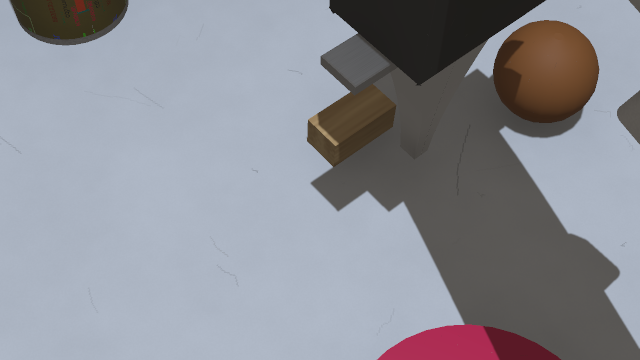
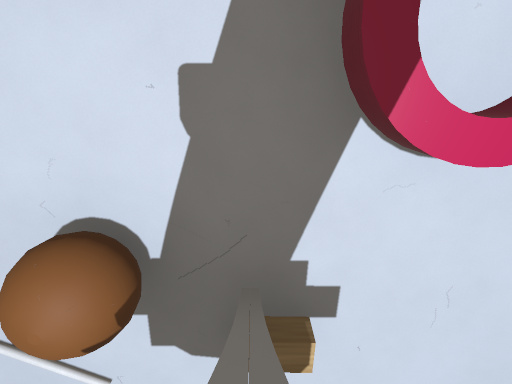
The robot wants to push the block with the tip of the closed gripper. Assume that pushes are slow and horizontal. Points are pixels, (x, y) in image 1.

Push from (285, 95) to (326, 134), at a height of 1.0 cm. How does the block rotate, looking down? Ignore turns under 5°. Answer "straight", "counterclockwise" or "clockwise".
counterclockwise
